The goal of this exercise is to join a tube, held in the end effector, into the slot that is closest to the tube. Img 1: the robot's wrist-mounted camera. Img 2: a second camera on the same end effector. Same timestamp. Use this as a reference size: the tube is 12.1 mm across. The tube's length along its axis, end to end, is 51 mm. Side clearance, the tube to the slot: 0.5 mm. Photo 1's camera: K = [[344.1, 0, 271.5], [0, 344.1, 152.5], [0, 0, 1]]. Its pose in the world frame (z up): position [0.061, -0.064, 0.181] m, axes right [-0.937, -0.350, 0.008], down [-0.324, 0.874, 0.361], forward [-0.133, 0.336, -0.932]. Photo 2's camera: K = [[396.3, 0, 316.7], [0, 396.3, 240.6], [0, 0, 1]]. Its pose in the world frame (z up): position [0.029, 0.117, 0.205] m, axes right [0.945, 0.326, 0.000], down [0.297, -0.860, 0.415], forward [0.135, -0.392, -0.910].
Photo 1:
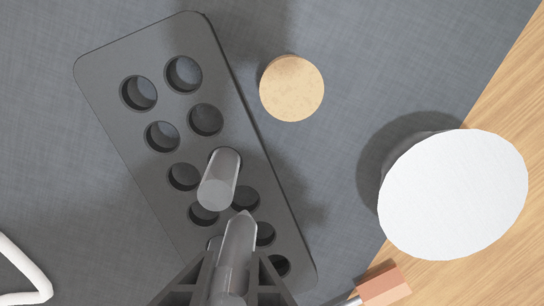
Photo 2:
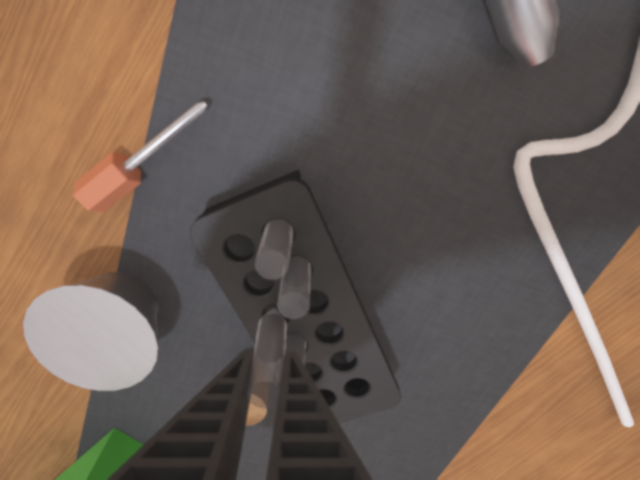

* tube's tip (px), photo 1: (245, 212)
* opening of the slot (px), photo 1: (243, 200)
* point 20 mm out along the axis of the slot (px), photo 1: (239, 227)
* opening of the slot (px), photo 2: (276, 316)
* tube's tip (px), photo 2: (274, 311)
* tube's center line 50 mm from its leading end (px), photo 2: (265, 392)
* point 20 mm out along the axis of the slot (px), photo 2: (272, 344)
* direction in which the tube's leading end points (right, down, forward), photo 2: [-0.04, -0.40, 0.92]
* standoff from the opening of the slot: 2 mm
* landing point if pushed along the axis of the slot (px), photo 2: (274, 308)
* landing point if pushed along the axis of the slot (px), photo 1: (245, 210)
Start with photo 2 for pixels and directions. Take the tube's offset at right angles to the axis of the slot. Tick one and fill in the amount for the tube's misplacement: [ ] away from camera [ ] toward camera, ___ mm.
Toward camera, 4 mm
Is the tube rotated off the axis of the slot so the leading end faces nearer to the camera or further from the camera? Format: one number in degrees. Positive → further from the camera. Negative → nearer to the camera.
+1
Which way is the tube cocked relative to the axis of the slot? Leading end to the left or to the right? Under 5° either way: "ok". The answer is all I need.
ok
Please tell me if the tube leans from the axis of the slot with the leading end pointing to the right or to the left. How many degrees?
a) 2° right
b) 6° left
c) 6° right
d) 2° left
d
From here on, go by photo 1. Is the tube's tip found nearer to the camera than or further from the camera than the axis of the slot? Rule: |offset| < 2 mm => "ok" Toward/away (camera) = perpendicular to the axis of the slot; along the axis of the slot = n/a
further
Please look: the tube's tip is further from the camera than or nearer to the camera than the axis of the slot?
further
